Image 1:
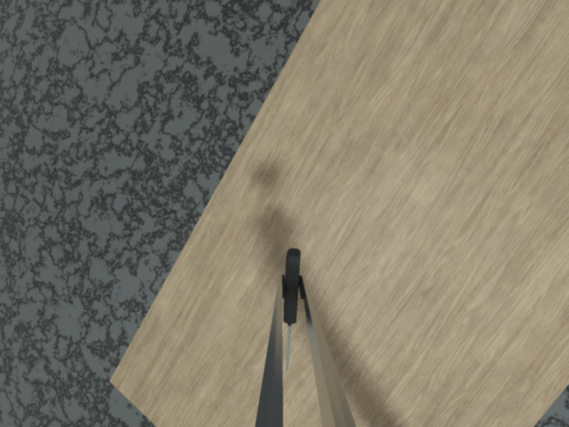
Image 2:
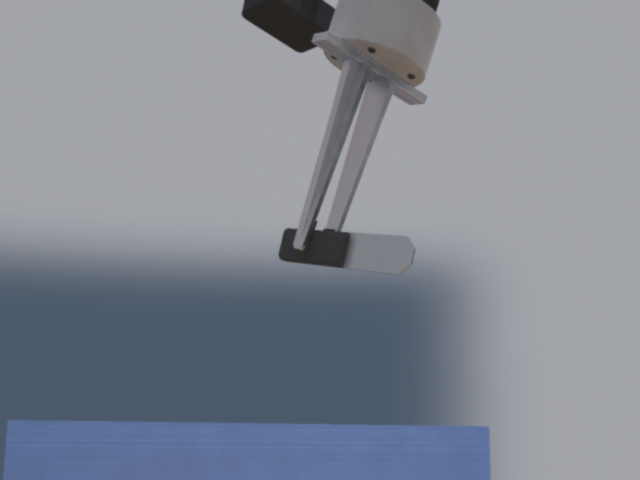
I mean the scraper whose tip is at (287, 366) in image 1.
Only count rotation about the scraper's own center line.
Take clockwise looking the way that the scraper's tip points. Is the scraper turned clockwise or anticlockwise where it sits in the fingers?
Clockwise

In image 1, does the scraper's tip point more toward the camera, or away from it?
Away
